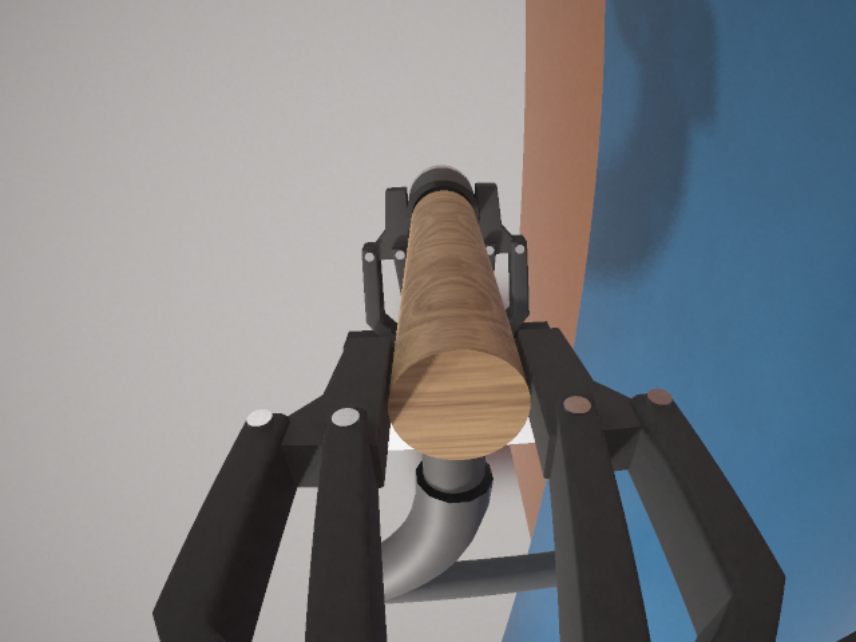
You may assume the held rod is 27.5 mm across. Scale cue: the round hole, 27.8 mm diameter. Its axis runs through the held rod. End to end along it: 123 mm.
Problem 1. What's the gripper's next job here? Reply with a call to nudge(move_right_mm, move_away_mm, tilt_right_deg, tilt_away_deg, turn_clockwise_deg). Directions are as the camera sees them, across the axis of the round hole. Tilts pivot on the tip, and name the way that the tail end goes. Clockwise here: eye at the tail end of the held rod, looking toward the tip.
nudge(0.0, 0.0, 0, 0, 0)
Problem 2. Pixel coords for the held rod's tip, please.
(443, 221)
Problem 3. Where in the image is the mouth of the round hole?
(443, 216)
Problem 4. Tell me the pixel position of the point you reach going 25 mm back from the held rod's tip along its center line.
(445, 240)
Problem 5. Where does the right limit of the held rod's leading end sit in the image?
(475, 219)
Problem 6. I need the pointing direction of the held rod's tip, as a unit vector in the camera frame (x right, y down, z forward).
[0.00, -0.48, 0.88]
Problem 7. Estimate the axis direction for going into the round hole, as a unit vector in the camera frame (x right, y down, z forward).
[0.00, -0.48, 0.88]
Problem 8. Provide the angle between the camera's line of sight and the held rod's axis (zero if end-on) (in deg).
17°
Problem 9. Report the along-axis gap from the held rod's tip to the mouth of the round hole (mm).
8.8 mm
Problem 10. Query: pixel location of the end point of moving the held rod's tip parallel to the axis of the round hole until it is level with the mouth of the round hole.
(443, 216)
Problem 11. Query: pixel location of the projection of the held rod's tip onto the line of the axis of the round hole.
(443, 221)
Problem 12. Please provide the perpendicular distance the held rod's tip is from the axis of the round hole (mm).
0.0 mm
